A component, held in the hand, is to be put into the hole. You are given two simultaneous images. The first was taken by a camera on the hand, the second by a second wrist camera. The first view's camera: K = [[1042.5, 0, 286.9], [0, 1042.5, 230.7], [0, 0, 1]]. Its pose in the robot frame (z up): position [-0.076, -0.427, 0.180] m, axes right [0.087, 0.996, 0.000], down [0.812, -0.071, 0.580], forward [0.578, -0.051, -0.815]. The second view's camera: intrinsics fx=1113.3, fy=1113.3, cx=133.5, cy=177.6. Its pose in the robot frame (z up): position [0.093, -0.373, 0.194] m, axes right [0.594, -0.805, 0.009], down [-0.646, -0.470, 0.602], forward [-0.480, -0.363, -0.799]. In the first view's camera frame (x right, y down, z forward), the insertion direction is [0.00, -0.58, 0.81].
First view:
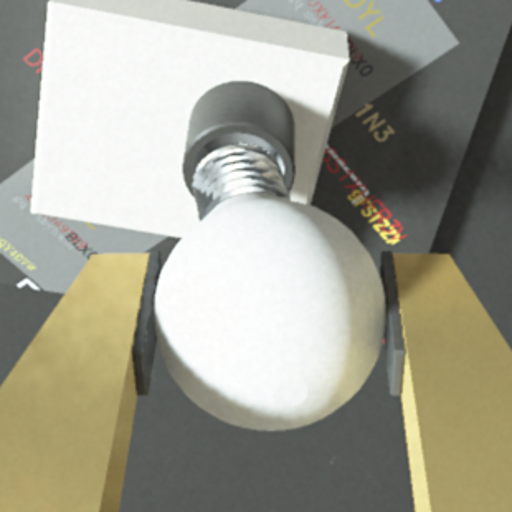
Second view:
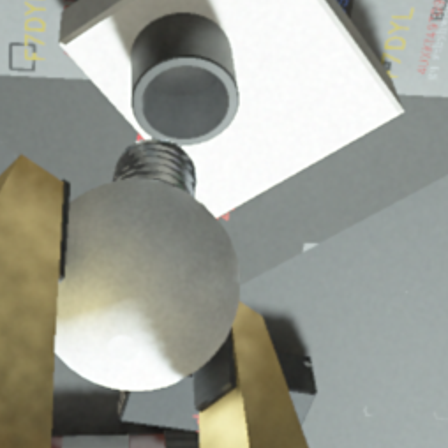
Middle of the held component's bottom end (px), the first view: (237, 180)
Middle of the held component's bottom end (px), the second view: (156, 173)
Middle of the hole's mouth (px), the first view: (238, 172)
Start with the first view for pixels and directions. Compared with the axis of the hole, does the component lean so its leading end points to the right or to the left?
Left
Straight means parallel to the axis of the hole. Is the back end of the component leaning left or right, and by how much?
Right, 9.8°
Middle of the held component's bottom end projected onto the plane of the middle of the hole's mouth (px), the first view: (240, 135)
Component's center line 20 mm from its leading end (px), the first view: (257, 259)
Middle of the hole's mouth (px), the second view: (185, 103)
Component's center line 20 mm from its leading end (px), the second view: (144, 239)
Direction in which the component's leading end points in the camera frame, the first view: [-0.17, -0.58, 0.80]
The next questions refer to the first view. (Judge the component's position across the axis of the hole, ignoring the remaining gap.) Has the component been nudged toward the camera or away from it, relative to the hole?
Toward it
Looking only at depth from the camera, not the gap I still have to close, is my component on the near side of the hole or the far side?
It's on the near side.
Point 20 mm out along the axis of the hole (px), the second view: (191, 173)
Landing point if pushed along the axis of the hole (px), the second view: (154, 127)
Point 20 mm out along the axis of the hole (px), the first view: (233, 244)
